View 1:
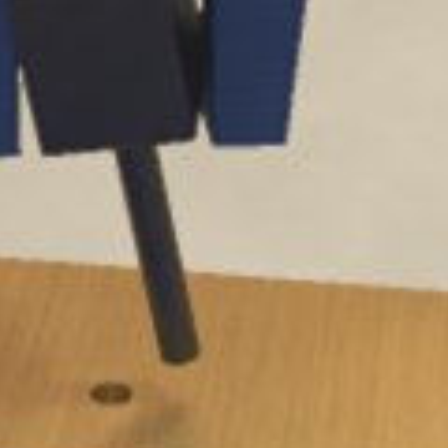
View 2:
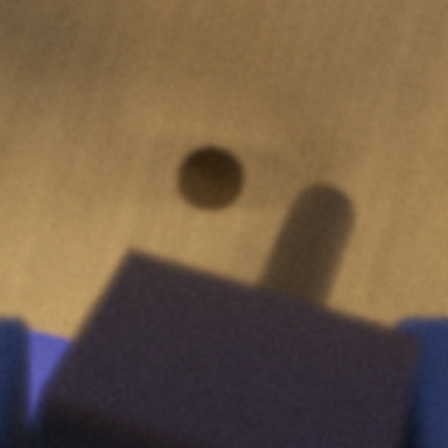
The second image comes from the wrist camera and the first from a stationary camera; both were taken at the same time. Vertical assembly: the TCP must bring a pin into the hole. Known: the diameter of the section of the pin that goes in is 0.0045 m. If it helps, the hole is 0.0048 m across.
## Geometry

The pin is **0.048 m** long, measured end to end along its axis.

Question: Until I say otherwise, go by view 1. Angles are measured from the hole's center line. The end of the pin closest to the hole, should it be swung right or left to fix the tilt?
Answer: It should be swung left.
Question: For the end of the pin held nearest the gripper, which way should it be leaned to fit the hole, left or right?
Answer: right
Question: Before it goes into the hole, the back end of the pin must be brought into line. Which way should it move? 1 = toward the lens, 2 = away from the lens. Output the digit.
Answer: 2
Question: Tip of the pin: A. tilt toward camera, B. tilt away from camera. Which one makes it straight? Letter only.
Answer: A
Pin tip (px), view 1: (180, 353)
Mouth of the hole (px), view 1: (111, 394)
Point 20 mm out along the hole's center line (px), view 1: (110, 232)
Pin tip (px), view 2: (322, 215)
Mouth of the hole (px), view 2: (210, 179)
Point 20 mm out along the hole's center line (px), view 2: (209, 293)
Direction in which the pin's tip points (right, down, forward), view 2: [0.18, -0.21, 0.96]
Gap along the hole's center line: 5.1 mm
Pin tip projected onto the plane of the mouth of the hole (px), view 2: (318, 189)
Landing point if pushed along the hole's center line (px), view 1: (180, 393)
